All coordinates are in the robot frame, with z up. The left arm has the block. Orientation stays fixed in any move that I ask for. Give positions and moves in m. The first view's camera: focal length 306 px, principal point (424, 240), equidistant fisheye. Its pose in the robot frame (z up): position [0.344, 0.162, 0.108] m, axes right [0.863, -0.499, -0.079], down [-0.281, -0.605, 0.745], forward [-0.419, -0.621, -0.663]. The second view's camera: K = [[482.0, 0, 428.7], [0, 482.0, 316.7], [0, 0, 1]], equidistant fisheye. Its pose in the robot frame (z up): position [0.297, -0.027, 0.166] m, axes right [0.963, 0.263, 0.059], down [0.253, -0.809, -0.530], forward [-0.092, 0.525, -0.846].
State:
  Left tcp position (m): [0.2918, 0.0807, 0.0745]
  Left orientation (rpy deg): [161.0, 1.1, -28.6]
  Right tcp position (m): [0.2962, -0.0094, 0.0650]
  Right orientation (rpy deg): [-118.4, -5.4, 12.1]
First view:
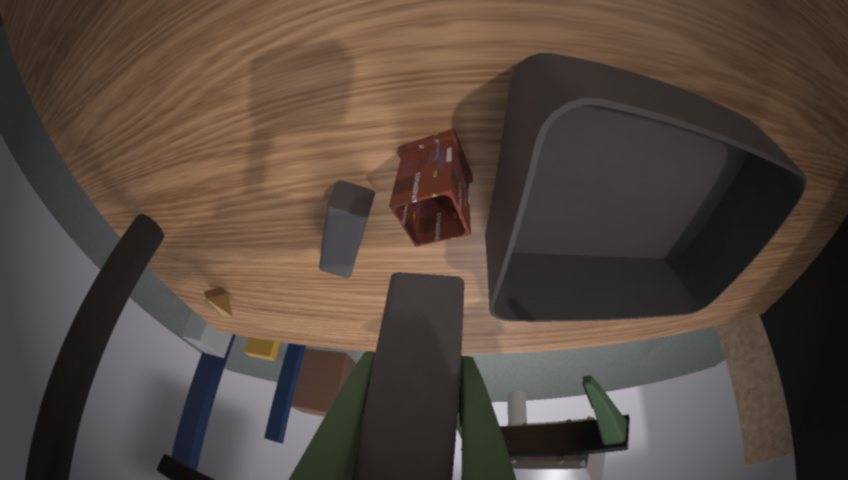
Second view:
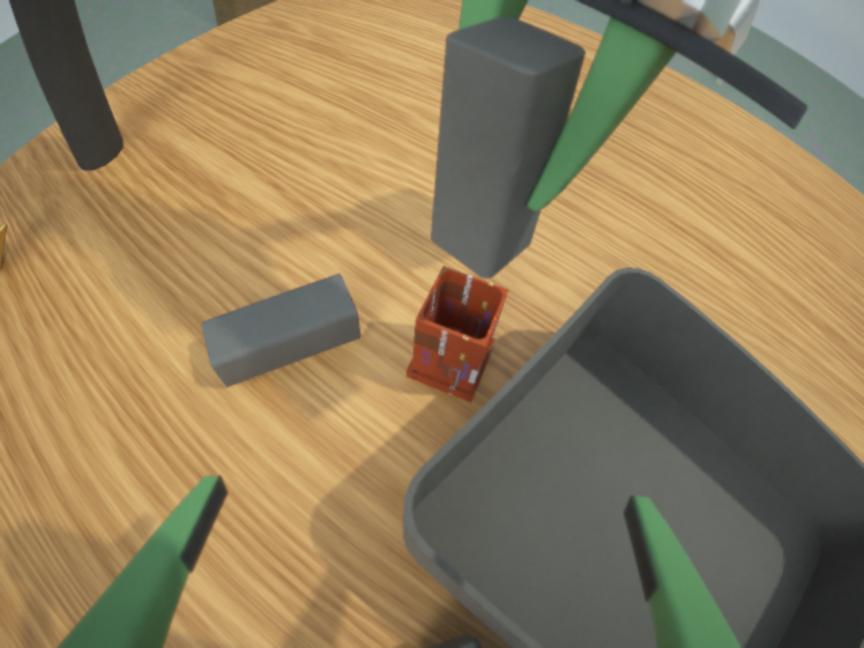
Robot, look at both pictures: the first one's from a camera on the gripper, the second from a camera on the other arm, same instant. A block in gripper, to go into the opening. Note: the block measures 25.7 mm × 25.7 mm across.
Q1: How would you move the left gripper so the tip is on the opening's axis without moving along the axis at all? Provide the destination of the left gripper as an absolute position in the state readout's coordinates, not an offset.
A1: [0.2904, 0.0807, 0.0745]
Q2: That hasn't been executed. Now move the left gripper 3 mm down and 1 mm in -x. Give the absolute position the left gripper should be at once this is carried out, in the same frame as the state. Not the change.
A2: [0.2908, 0.0807, 0.0715]
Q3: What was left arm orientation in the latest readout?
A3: [161.0, 1.1, -28.6]
